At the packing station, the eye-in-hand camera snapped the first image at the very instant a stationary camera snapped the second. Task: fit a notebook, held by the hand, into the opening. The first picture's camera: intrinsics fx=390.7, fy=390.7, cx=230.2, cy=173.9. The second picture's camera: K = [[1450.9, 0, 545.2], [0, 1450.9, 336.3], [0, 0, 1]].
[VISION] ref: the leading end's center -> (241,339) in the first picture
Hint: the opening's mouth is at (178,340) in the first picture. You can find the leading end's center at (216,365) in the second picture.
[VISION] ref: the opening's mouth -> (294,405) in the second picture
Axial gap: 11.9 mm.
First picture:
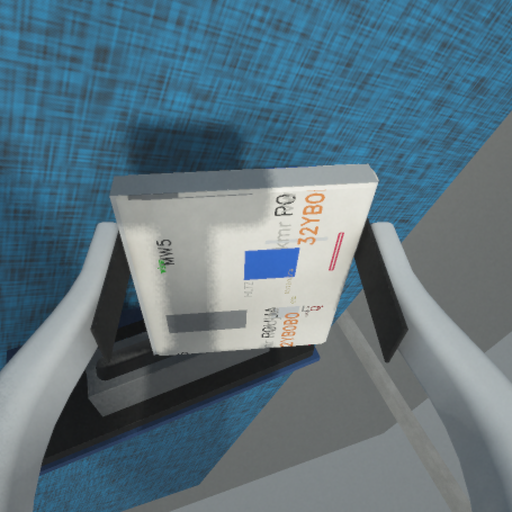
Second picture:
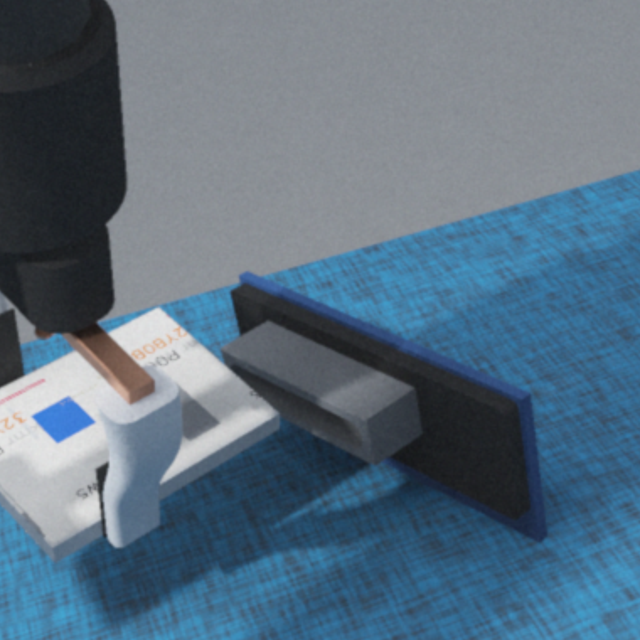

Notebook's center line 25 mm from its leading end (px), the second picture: (155,399)
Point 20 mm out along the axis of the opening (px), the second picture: (249,433)
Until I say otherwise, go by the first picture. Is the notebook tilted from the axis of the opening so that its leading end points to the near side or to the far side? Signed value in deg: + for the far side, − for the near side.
-1
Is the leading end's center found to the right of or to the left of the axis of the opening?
Right
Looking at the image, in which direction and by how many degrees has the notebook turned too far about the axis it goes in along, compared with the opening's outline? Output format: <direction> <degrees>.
clockwise 16
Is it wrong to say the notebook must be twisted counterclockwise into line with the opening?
No
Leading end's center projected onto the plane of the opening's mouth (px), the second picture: (243,350)
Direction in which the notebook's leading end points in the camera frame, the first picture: [0.00, 0.76, 0.65]
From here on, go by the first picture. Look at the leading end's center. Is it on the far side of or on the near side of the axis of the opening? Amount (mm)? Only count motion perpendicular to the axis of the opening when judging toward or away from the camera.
Near side, 10.8 mm
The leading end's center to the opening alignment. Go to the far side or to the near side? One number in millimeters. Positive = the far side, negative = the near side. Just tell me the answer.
10.8
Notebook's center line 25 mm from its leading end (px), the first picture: (242,305)
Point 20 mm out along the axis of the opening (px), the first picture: (172,317)
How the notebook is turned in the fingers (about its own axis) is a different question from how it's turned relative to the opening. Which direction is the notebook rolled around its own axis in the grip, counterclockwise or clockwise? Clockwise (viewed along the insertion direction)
Counterclockwise
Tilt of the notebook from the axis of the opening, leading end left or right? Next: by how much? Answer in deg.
Left, 2°
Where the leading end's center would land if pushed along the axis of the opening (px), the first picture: (241,352)
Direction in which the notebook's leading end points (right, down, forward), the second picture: [0.69, -0.44, 0.57]
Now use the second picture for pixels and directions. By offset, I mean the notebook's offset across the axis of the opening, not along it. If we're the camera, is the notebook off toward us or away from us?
away from us
